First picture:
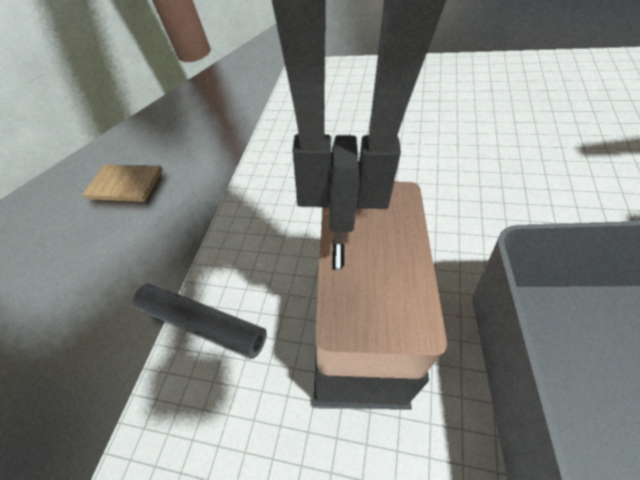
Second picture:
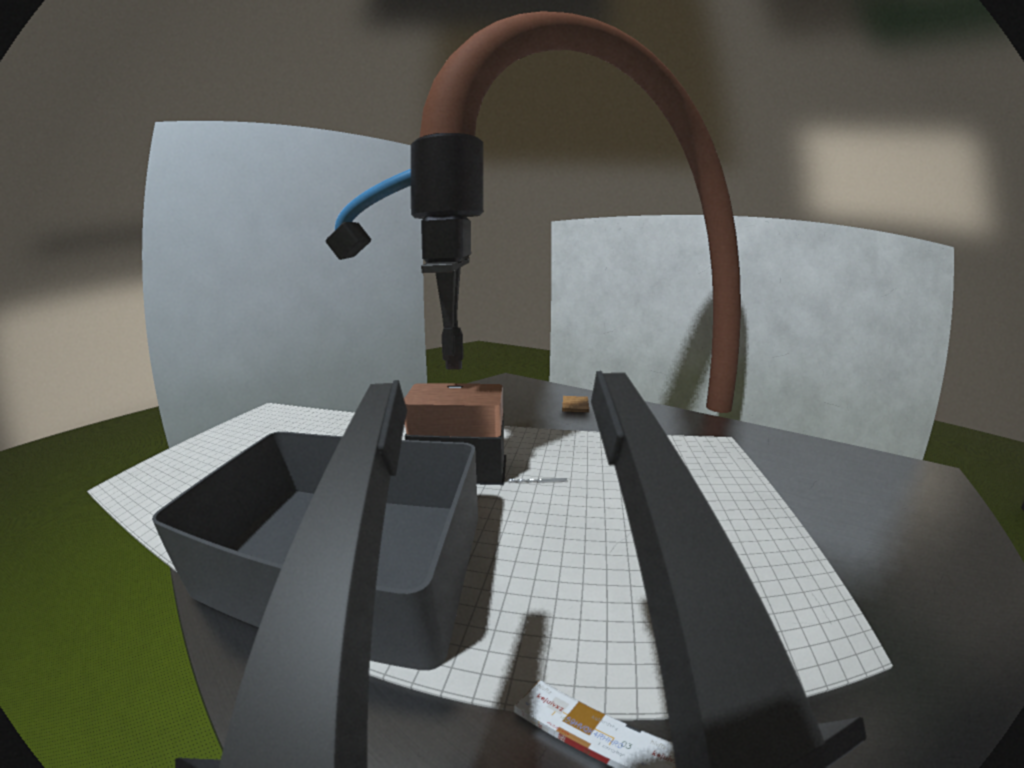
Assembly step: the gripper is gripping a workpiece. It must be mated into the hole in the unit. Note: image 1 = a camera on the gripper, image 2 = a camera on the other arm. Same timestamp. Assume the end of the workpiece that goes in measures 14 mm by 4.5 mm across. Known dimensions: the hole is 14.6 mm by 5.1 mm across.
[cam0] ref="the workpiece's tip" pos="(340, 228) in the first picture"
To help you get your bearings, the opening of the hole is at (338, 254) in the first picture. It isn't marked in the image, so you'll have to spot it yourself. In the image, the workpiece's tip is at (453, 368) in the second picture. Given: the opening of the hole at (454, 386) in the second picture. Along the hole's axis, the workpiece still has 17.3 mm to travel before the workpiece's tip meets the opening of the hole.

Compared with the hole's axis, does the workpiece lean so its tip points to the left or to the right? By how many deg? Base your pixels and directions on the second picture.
0.2 degrees left
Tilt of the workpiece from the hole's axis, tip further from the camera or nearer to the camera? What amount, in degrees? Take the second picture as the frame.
0.4 degrees further
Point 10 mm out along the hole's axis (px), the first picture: (339, 240)
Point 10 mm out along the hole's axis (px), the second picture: (454, 376)
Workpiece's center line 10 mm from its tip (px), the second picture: (453, 357)
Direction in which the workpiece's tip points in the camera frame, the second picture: [0.00, 0.92, 0.39]
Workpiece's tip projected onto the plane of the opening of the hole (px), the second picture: (454, 386)
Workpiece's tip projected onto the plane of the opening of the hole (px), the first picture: (339, 254)
